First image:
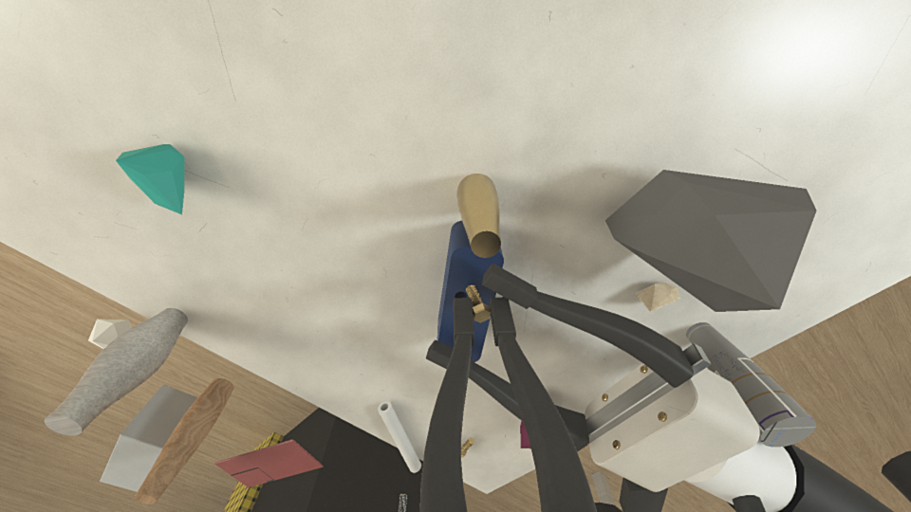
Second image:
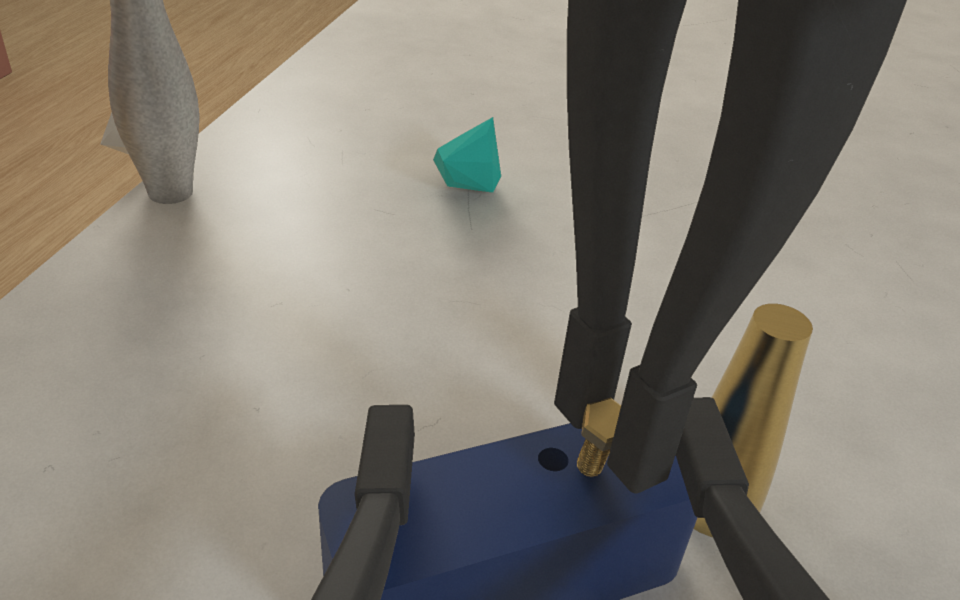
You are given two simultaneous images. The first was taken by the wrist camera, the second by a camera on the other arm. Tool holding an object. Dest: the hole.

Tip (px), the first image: x=470, y=288
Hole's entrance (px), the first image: x=460, y=296
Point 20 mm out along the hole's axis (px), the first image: x=461, y=319
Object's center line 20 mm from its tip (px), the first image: x=481, y=314
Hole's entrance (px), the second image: x=553, y=459
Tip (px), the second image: x=589, y=465
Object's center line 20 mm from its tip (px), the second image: x=607, y=422
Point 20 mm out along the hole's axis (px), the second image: x=564, y=396
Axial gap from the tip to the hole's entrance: 1 mm
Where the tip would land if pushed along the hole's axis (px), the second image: x=588, y=467
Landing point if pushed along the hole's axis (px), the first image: x=470, y=287
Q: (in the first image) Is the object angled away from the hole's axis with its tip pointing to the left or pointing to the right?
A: Left
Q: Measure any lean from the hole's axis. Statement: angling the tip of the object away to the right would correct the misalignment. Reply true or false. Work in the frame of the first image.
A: true
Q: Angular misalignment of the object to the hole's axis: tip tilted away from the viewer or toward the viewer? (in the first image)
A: Toward
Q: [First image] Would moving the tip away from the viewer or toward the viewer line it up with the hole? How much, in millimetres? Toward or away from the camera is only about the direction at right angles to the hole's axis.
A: Away, 6 mm
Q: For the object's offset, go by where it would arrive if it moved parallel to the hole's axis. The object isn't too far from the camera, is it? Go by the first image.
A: No, it isn't.
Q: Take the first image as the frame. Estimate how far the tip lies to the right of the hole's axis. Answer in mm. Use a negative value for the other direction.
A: 6
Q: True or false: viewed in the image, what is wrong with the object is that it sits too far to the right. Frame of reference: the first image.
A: True
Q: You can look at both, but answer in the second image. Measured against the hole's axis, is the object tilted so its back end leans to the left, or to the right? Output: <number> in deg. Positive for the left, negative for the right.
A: -4
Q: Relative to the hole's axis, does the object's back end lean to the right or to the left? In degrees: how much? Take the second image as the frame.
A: Right, 4 degrees
